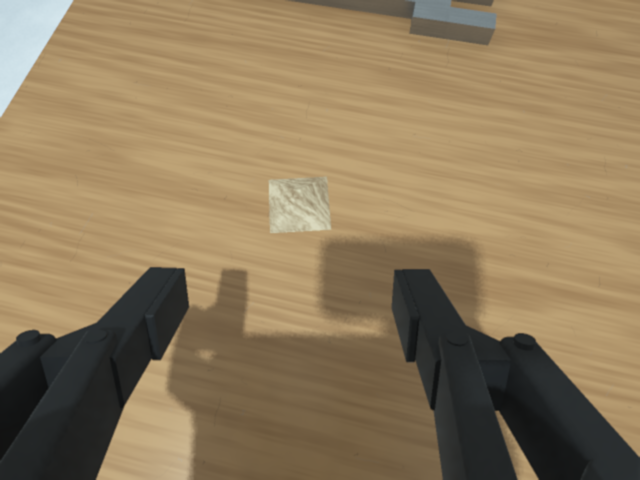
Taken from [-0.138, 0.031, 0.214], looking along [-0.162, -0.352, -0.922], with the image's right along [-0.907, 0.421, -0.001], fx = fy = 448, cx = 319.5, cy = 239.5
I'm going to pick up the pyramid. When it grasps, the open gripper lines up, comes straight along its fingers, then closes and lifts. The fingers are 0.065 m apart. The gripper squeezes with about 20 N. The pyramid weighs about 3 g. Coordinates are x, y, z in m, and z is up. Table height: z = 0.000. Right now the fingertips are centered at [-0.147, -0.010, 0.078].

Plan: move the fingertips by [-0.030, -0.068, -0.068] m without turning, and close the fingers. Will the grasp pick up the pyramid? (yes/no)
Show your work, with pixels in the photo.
Open fingertips: [236, 188] and [361, 188]
Their height above the table: 0.010 m
Way in: clear.
The fingers overlap it by 0.007 m from their tips.
They meet a corner or a slope.
That's too steep for friction to hold.
Answer: no
